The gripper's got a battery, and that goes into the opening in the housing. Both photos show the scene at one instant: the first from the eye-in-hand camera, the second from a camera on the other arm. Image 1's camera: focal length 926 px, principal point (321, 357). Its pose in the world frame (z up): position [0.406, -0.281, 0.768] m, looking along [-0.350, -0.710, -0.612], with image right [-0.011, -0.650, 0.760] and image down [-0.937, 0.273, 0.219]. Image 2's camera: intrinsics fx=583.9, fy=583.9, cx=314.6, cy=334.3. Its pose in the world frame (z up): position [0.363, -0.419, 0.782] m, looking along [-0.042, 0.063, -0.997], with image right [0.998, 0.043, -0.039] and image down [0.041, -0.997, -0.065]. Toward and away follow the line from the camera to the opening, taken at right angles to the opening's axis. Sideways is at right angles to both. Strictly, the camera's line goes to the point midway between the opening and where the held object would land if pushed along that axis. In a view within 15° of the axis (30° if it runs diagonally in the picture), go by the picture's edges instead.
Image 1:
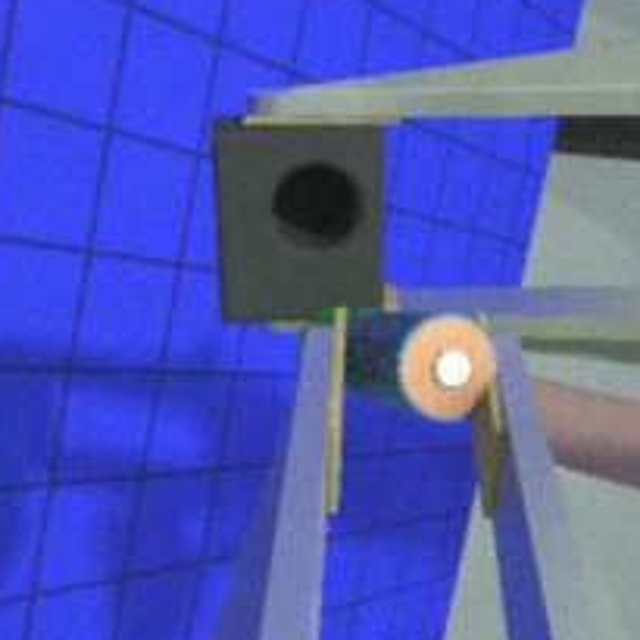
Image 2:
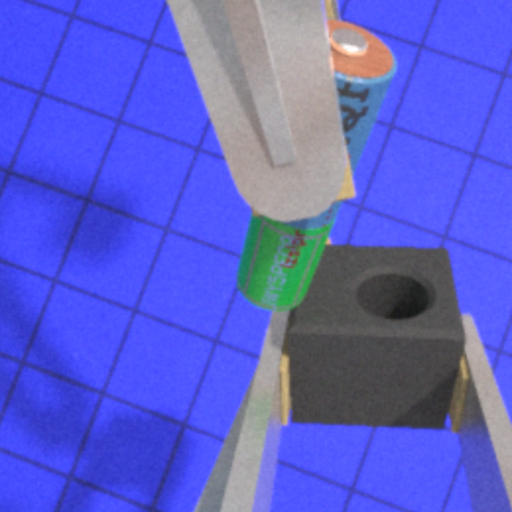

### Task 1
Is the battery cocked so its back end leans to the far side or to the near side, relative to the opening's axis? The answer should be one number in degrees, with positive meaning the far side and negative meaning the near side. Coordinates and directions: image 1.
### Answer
-11

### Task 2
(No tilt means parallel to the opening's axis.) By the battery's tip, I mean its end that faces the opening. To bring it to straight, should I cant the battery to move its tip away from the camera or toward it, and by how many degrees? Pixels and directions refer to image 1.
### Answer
Tip toward the camera, 11°

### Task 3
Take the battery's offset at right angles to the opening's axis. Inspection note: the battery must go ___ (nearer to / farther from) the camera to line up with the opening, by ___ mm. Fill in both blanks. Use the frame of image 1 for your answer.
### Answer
Nearer to, 24.0 mm

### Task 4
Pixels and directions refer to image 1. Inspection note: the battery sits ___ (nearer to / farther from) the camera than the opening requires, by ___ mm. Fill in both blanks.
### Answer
Farther from, 24.0 mm

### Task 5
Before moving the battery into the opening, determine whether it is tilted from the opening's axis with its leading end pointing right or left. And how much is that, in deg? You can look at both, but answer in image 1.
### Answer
left, 16°

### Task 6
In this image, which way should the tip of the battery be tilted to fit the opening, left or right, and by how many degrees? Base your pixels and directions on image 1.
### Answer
Right, 16 degrees
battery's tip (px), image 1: (335, 347)
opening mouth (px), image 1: (316, 209)
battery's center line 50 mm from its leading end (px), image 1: (449, 367)
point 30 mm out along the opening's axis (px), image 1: (337, 250)
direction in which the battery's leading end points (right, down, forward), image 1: [-0.28, -0.06, 0.96]
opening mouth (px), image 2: (392, 291)
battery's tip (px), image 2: (271, 283)
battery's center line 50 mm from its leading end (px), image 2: (347, 47)
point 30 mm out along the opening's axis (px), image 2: (409, 153)
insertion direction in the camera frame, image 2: [0.00, 0.73, 0.68]
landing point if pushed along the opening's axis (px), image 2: (271, 295)
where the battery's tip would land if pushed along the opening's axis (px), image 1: (333, 341)
